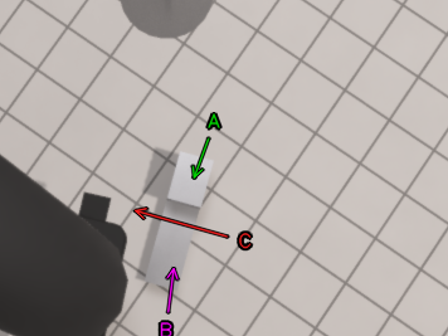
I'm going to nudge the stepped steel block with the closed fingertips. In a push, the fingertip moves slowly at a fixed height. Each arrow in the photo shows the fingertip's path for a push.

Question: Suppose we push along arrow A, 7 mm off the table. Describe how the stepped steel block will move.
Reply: It slides along with almost no turn.

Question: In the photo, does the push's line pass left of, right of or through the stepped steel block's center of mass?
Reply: Through it

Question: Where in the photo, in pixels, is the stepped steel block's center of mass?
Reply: (182, 206)

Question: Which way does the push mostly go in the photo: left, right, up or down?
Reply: down

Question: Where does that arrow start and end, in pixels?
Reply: From (208, 138) to (194, 177)
